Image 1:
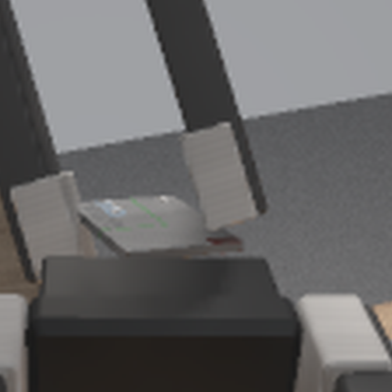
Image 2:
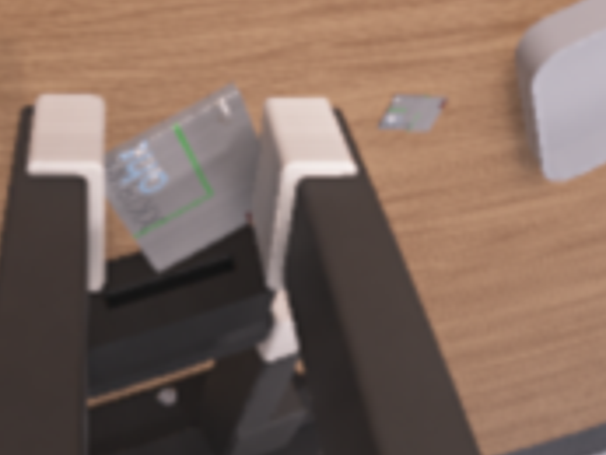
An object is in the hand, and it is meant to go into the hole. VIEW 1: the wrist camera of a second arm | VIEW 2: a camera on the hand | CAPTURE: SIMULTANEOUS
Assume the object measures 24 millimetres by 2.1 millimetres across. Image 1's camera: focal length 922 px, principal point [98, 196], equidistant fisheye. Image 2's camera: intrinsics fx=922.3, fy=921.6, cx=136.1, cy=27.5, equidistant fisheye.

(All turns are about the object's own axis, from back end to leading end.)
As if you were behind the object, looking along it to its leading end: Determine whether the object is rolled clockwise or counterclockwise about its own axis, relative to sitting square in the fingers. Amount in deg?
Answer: 22 deg counterclockwise
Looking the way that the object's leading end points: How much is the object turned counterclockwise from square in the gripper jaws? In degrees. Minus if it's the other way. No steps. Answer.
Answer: 22
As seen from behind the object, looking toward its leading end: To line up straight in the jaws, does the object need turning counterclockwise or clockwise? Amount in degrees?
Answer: 22 deg clockwise
